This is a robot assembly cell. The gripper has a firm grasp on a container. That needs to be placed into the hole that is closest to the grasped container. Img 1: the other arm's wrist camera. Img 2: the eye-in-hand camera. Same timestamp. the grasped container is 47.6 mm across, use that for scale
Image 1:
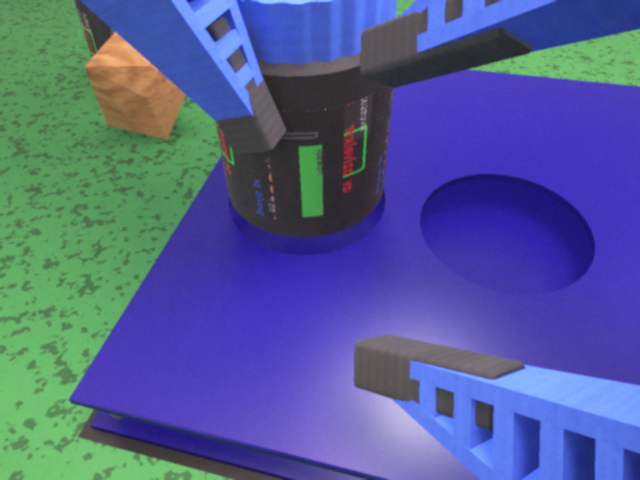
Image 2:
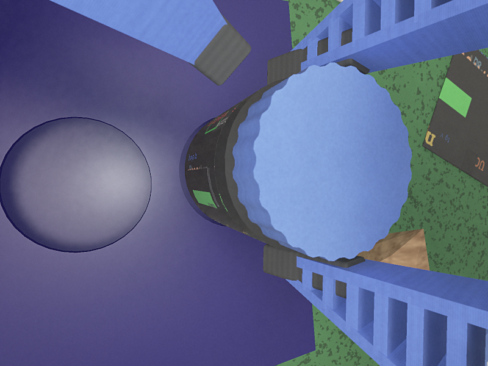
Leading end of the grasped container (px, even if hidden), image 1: (306, 186)
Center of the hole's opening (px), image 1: (307, 196)
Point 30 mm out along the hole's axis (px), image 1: (302, 115)
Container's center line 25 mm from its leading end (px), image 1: (303, 117)
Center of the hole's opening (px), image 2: (235, 170)
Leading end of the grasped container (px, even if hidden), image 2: (238, 170)
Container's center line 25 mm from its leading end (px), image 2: (265, 168)
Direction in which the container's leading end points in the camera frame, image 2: [-0.38, -0.01, 0.92]
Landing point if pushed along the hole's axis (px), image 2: (235, 170)
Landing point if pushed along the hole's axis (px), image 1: (306, 197)

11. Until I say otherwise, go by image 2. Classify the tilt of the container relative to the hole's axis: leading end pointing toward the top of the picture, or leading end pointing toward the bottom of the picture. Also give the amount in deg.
0 deg
